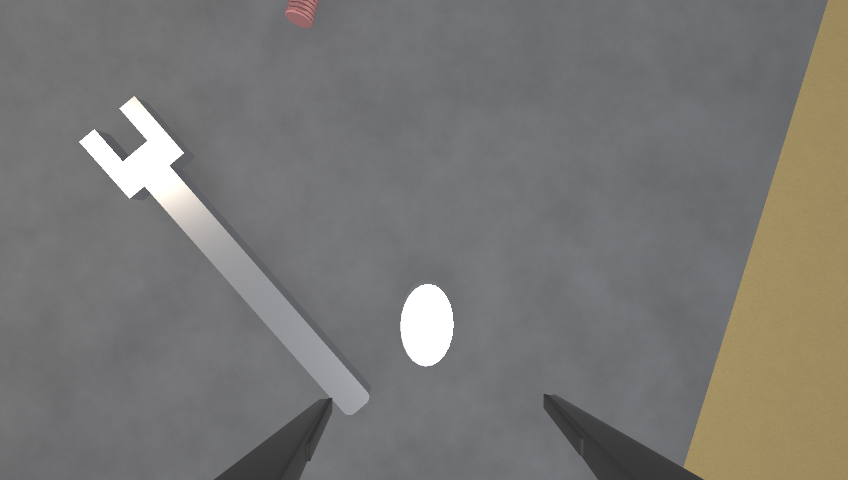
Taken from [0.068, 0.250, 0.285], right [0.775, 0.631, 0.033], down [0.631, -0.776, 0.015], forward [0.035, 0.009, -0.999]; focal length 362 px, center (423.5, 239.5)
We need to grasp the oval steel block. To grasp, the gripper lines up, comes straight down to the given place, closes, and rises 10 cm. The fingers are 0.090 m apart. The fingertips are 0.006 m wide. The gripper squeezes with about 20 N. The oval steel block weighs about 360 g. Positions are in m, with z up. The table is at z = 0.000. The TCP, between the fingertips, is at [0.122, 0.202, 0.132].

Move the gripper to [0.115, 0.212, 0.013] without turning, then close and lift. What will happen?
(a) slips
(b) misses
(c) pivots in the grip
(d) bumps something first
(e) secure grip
e

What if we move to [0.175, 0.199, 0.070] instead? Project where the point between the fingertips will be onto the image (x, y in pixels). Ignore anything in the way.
[495, 411]

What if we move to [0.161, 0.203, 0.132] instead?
[509, 455]

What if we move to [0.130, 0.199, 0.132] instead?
[448, 418]

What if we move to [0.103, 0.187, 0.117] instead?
[385, 386]

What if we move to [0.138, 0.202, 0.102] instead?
[457, 393]

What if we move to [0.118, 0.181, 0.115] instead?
[402, 414]

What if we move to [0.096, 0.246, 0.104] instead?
[449, 274]
